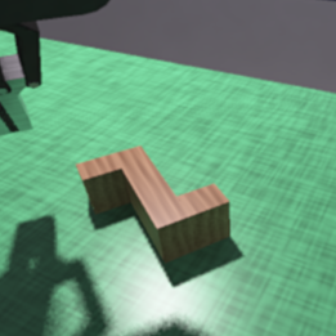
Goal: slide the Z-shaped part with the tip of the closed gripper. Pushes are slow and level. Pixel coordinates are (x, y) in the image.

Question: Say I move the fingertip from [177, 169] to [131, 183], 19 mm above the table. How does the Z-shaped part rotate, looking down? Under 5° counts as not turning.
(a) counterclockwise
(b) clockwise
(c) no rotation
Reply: a
